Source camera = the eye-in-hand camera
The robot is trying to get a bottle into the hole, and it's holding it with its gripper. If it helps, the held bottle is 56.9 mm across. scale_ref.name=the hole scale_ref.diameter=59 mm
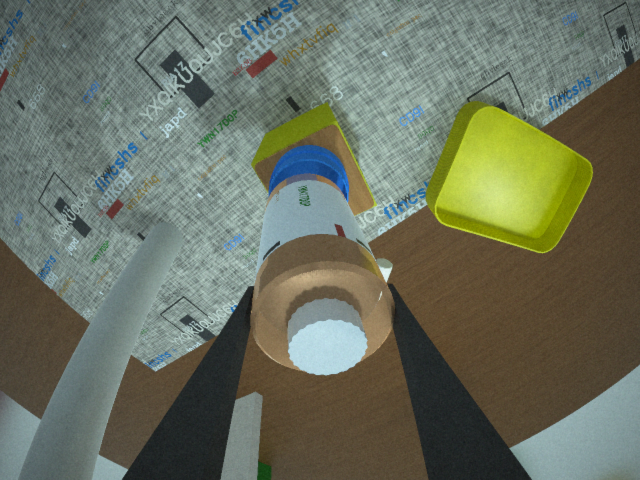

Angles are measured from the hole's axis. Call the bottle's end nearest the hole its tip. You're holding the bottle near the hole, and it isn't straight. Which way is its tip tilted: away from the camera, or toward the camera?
away
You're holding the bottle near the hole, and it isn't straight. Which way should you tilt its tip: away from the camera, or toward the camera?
toward
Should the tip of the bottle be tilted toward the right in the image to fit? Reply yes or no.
yes
